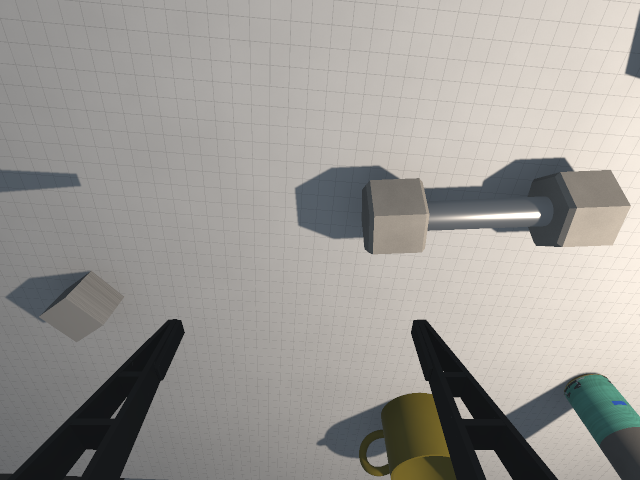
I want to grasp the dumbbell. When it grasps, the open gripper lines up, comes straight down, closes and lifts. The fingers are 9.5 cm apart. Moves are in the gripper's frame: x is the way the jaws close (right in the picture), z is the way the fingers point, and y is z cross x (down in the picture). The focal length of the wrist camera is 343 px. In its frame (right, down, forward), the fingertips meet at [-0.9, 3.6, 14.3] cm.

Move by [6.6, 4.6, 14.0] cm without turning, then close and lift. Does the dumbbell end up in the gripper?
No.
